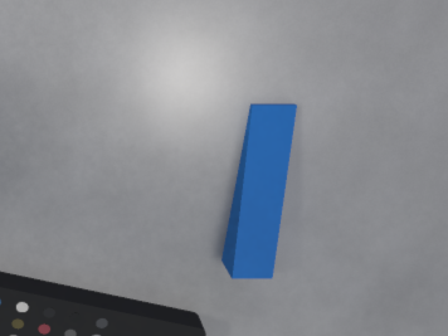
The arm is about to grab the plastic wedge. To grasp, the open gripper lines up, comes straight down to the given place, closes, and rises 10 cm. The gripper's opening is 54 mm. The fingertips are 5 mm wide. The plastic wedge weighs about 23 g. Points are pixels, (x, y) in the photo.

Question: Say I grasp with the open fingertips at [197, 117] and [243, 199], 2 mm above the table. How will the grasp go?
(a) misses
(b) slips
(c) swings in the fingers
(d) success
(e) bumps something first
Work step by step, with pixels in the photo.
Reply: Way in: a finger hits the plastic wedge at [248, 213].
Answer: e
